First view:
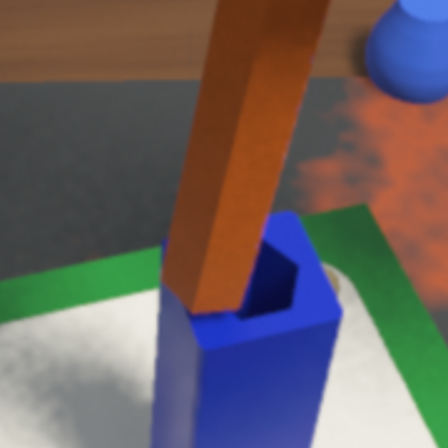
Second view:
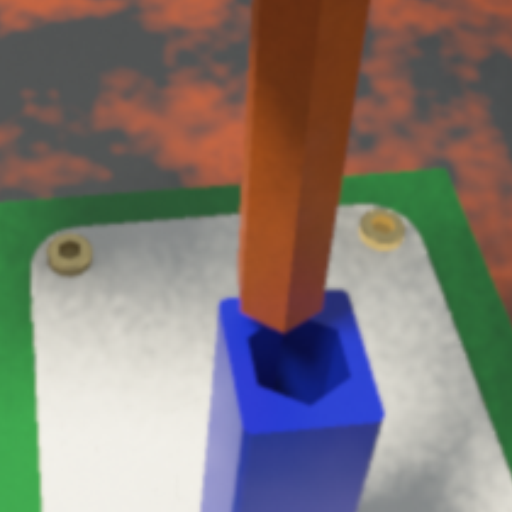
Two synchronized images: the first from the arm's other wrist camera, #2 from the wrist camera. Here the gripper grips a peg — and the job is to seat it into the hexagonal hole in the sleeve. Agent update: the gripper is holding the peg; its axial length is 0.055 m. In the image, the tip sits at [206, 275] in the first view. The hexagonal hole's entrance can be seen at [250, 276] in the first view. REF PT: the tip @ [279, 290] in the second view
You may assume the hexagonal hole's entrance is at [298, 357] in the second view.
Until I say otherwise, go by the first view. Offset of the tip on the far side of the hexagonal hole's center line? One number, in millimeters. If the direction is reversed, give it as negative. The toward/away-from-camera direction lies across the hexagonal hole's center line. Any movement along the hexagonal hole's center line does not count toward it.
-3
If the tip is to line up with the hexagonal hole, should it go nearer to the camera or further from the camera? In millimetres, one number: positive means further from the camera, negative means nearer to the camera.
3
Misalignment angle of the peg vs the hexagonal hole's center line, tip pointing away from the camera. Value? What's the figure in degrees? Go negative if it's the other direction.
1
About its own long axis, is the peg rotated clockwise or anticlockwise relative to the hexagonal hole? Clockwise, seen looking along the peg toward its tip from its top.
clockwise
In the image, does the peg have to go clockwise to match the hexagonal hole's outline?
No.
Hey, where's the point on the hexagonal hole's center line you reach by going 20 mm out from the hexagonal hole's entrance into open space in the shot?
[273, 108]
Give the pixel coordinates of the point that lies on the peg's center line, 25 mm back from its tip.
[261, 55]
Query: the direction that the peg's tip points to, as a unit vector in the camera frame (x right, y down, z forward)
[-0.08, 0.74, 0.66]
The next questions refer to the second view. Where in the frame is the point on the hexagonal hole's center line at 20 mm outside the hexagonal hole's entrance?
[327, 192]
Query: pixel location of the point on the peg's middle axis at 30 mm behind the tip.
[305, 35]
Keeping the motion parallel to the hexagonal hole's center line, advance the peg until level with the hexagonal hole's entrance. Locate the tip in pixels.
[275, 312]
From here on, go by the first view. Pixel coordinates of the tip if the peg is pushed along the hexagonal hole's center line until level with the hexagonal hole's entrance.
[204, 297]
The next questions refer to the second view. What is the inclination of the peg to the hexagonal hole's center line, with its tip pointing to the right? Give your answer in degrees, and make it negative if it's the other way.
1
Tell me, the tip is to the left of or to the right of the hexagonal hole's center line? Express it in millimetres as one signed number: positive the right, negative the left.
-2
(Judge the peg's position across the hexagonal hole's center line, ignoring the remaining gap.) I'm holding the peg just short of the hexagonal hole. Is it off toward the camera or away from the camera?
It's off away from the camera.
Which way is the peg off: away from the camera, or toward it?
away
